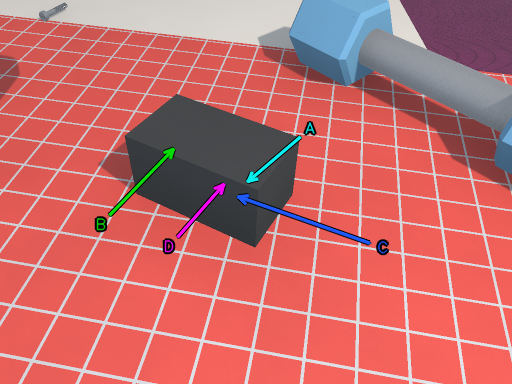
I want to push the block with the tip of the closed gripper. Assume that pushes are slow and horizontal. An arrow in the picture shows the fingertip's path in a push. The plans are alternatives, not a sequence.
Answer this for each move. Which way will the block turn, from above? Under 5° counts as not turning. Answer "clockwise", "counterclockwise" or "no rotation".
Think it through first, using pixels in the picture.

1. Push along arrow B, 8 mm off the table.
Center of mass: (214, 167)
Path: (110, 214) to (173, 149)
Looking along the push, its line passes 32 mm left of the center of mass.
Pushing on the left turns it clockwise.
Answer: clockwise

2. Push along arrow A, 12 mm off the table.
Center of mass: (214, 167)
Path: (299, 137) to (248, 181)
Looking along the push, its line passes 15 mm left of the center of mass.
Pushing on the left turns it clockwise.
Answer: clockwise
